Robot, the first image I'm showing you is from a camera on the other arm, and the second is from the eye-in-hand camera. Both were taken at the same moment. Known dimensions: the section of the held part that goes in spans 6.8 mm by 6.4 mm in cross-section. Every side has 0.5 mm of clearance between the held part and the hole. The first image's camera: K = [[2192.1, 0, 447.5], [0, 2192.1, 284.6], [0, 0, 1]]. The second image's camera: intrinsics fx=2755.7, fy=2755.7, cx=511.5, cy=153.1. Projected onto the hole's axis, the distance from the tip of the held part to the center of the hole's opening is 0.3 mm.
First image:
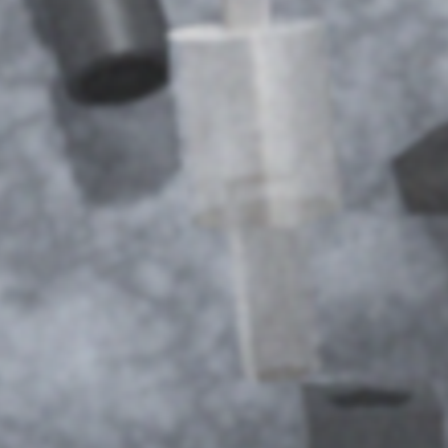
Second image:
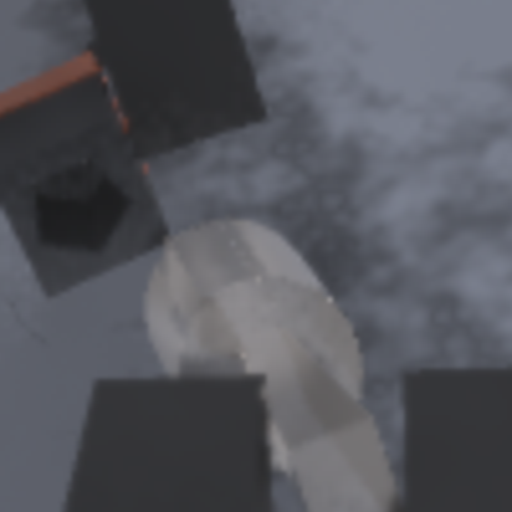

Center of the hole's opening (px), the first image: (369, 396)
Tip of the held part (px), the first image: (281, 374)
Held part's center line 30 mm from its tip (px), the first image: (248, 31)
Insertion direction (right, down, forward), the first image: [0.02, 0.98, 0.19]
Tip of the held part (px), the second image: (201, 259)
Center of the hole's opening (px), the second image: (79, 208)
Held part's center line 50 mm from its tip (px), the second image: (329, 467)
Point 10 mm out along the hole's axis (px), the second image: (89, 245)
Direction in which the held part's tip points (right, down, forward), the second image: [-0.27, -0.23, 0.93]
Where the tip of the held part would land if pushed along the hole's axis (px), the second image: (200, 258)
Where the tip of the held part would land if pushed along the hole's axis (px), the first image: (281, 377)
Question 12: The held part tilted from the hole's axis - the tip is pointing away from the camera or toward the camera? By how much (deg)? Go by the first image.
Away, 0.7°
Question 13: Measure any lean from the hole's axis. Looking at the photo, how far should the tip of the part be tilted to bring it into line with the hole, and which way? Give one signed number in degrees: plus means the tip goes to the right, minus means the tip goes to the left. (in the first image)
-3.5°
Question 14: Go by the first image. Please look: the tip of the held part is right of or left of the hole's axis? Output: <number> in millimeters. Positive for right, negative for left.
-7.5
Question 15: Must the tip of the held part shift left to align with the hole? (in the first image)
No
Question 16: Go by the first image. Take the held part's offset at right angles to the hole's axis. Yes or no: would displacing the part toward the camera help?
Yes
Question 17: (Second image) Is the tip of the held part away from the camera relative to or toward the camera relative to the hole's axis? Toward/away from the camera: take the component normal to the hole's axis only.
Away
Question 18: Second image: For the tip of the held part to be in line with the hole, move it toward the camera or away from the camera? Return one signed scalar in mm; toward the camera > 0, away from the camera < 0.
7.2
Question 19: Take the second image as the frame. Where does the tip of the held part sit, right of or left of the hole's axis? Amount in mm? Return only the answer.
Right, 8.1 mm
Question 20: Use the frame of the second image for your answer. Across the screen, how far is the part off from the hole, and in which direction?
8.1 mm to the right
